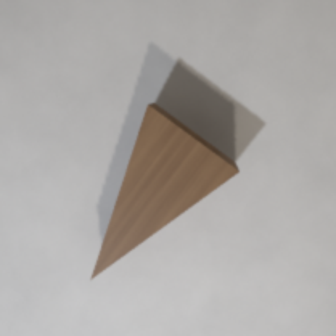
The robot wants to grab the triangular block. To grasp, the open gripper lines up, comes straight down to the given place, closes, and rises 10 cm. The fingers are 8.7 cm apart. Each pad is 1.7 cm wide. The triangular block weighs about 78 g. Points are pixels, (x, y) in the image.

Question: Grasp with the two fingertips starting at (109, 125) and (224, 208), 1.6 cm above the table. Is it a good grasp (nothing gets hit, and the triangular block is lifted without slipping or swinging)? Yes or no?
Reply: Yes
